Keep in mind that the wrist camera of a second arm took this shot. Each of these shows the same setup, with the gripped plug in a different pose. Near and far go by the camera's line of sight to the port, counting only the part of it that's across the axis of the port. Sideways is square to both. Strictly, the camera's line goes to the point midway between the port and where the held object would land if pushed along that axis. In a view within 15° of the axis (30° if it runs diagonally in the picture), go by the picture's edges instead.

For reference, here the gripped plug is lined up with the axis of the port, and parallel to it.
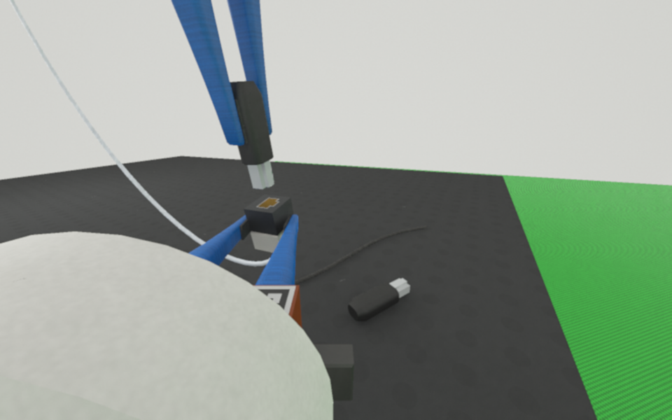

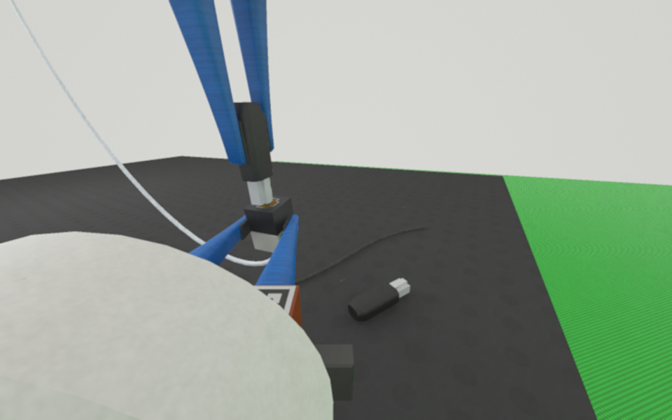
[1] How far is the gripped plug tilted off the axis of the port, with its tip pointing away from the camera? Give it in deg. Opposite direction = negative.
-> -3

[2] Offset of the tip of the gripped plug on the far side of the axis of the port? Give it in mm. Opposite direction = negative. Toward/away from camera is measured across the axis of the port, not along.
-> -3.0

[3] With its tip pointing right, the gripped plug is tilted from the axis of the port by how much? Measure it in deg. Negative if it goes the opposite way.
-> -3

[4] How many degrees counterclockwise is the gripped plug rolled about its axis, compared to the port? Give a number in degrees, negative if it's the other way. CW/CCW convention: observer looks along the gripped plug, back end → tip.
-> 0
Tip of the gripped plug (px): (262, 201)
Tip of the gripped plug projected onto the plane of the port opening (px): (263, 206)

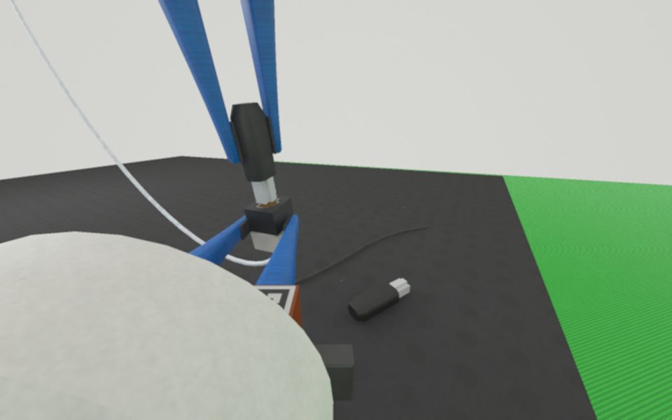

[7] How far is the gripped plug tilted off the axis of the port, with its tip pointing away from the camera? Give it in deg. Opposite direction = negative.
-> 0

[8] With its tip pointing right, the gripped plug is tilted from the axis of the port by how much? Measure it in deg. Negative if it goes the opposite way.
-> 0

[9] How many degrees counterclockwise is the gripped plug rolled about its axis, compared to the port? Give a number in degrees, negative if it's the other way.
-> 0
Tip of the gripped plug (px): (267, 199)
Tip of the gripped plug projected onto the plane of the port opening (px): (267, 202)

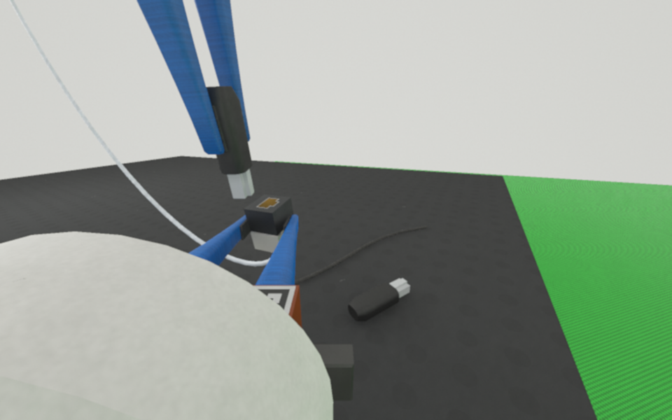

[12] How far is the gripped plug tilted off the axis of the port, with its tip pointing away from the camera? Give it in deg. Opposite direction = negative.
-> 2

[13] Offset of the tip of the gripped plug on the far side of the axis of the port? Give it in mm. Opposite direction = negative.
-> -3.6

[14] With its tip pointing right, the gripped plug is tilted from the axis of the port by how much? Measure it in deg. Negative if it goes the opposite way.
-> -2

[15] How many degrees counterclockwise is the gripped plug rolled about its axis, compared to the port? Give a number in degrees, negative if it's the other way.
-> 19
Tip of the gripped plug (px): (243, 194)
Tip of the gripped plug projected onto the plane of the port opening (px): (247, 210)

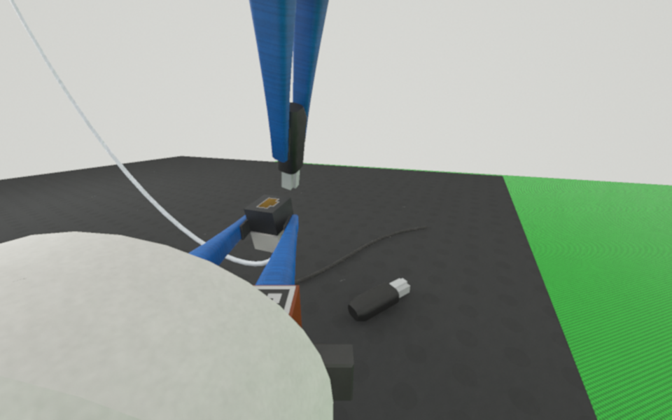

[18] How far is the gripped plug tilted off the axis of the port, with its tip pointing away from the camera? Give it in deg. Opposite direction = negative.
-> 20

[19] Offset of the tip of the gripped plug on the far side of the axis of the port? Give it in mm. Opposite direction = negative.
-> 19.9

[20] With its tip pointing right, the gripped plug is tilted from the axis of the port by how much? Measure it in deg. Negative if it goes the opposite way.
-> -8
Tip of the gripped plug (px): (290, 184)
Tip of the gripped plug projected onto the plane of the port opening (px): (290, 187)

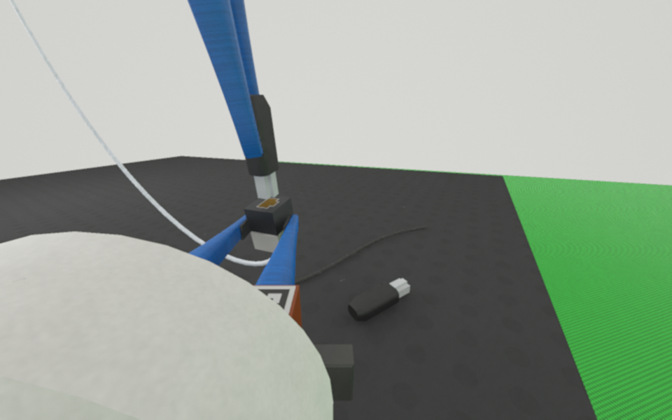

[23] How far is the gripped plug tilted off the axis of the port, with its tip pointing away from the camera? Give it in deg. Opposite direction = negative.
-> 2

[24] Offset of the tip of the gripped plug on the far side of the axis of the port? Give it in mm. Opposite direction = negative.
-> -1.1

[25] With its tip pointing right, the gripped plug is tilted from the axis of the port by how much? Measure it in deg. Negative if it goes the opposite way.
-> -2

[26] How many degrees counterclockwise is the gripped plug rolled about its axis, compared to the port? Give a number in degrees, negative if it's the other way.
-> 3
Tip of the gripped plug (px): (268, 194)
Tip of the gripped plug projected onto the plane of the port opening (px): (270, 203)

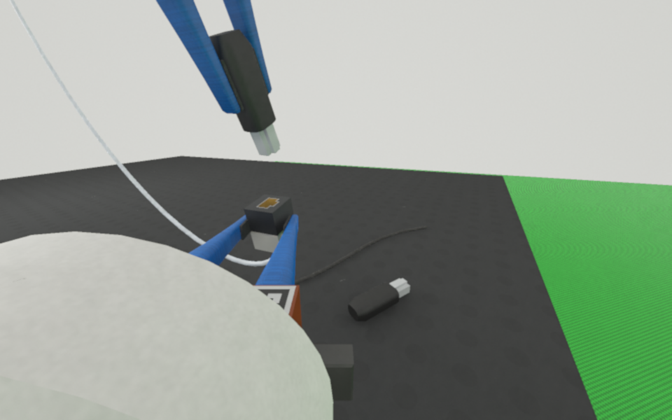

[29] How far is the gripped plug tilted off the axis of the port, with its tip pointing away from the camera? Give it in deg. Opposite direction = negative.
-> 13

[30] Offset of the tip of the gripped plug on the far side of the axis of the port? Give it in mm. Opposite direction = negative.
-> 1.7

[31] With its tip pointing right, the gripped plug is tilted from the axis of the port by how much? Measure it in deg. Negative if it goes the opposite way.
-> 10

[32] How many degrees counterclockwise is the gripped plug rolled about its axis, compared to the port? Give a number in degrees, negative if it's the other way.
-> -7
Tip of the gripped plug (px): (270, 150)
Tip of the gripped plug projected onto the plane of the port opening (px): (279, 199)

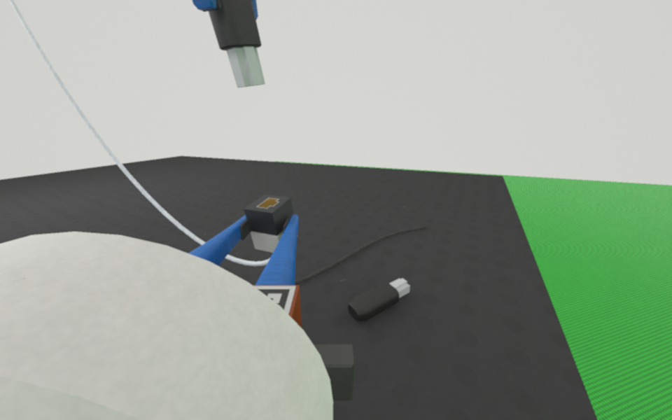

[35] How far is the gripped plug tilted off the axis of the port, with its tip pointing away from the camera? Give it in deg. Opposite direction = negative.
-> 1

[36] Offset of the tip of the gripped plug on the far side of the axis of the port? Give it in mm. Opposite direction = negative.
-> -2.5

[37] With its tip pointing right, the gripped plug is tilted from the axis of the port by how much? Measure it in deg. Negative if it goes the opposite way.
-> 4

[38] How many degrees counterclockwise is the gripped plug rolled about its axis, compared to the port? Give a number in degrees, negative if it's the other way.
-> -17
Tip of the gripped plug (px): (251, 86)
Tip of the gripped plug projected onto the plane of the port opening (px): (276, 203)
